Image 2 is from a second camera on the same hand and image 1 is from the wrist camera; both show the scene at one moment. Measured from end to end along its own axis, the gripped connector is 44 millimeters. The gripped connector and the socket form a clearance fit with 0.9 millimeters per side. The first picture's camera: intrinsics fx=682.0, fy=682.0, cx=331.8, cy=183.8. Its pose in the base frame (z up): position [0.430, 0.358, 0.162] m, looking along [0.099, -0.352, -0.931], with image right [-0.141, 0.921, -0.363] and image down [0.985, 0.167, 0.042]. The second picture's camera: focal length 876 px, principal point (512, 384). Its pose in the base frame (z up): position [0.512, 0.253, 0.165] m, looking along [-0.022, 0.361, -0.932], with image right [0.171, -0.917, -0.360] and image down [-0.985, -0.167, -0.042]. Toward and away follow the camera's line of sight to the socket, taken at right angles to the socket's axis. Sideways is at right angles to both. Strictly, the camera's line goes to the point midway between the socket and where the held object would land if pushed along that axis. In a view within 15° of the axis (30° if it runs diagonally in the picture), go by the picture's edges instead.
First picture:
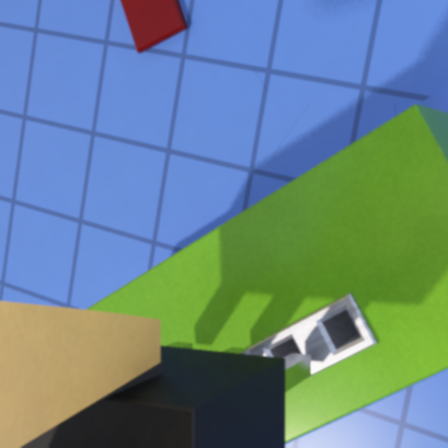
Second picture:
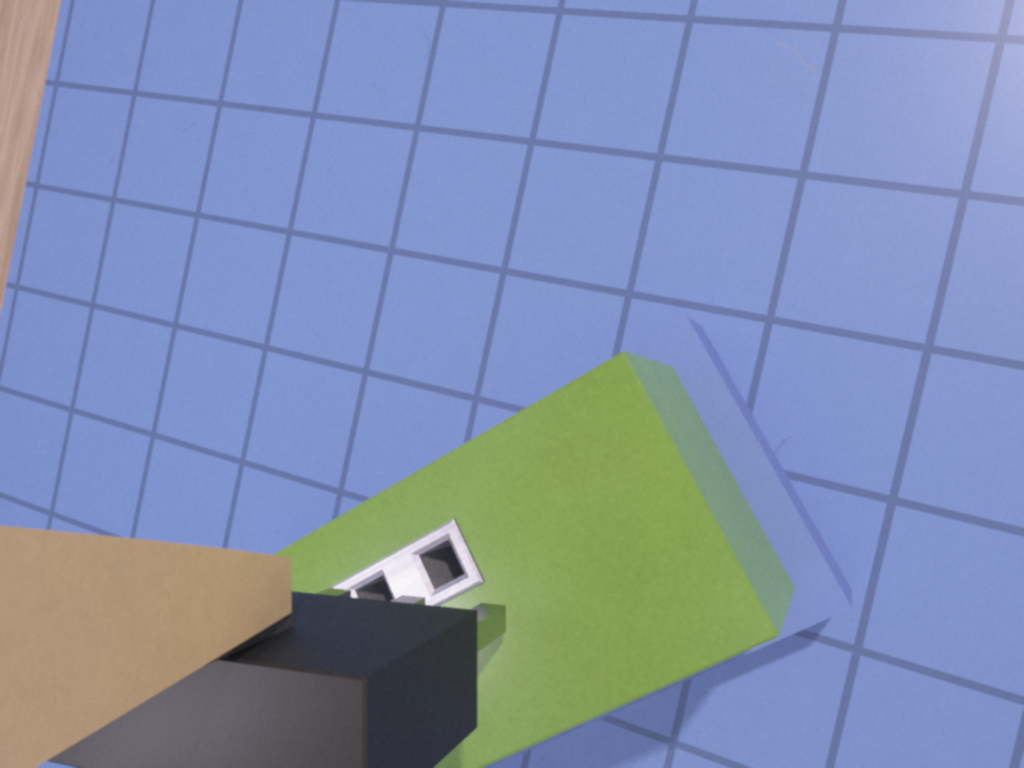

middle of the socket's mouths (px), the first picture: (286, 358)
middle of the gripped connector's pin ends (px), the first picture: (240, 357)
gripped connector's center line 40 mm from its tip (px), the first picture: (87, 432)
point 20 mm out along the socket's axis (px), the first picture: (230, 394)
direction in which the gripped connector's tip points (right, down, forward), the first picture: [0.36, 0.00, 0.93]
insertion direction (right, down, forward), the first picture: [0.36, -0.04, 0.93]
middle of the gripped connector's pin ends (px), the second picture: (414, 608)
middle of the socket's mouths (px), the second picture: (373, 600)
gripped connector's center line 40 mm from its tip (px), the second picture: (222, 707)
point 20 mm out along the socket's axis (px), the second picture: (292, 630)
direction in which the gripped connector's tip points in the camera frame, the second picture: [0.36, 0.00, 0.93]
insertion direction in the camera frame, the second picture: [0.36, 0.04, 0.93]
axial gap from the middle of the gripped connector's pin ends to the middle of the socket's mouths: 2 mm
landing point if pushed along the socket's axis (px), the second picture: (422, 605)
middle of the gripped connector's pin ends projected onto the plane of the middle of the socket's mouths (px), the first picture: (247, 354)
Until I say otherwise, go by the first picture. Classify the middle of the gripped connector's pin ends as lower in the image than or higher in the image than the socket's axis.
higher
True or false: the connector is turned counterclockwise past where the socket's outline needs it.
False
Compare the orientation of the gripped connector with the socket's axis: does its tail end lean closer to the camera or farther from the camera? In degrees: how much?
closer, 1°
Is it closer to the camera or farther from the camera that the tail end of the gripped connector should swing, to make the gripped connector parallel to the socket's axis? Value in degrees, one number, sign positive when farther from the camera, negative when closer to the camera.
+1
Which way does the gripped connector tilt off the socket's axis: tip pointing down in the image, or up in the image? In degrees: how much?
down, 2°
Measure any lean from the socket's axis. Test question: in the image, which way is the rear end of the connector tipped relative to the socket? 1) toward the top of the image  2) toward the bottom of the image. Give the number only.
1
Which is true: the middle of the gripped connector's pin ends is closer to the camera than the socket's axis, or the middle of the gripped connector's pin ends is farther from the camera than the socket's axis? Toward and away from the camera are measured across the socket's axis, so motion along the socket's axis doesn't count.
farther
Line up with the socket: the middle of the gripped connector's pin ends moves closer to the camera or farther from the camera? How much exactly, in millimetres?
closer, 7 mm
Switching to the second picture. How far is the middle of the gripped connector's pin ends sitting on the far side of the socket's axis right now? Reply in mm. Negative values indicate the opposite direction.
-7
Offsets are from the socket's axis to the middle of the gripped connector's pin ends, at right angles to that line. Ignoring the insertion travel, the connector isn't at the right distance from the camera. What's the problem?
It's too close to the camera.
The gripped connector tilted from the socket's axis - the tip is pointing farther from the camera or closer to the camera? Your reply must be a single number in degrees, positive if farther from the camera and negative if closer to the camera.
-1
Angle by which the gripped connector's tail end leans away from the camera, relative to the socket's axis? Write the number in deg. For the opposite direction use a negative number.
+1
